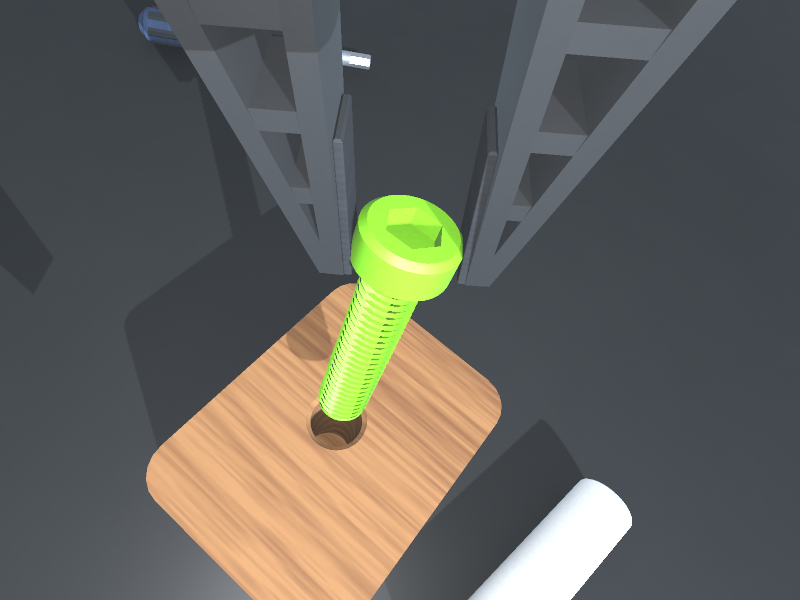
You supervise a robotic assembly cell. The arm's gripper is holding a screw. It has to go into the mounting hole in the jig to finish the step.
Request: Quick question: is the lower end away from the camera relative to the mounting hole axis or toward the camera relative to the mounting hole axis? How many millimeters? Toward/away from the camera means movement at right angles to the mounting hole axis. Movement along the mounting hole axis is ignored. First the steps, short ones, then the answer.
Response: Lower end at (341, 400), mounting hole at (336, 419)
Gap along the axis ≈ 12.3 mm
Pushed straight in, it lands at (337, 416)
Its miss has a component of 3.5 px away from the camera
Scale that way ≈ 3.74 px/mm
Offset = 3.5 / 3.74 = 0.9 mm
Final answer: away, 0.9 mm
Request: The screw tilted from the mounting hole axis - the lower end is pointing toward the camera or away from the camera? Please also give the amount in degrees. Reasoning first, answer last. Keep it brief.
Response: Lower end at (341, 400)
50 mm back along its center line: (401, 258)
If it were straight, that would be at (369, 294)
The difference has a component of 46.8 px away from the camera
At about 4.91 px/mm, that's 46.8 / 4.91 = 9.5 mm
Its rear end leans asin(9.5 / 50) = 11° that way, so its lower end points toward the camera
Final answer: toward, 11°
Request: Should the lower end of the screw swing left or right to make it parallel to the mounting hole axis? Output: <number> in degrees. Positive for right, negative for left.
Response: 4
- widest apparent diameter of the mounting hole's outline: 52 px
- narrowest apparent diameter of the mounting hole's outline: 50 px
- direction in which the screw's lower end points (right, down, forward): [-0.29, 0.63, 0.72]
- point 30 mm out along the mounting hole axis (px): (348, 375)
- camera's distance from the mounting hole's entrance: 14.3 cm
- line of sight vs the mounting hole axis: 18°
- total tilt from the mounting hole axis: 12°
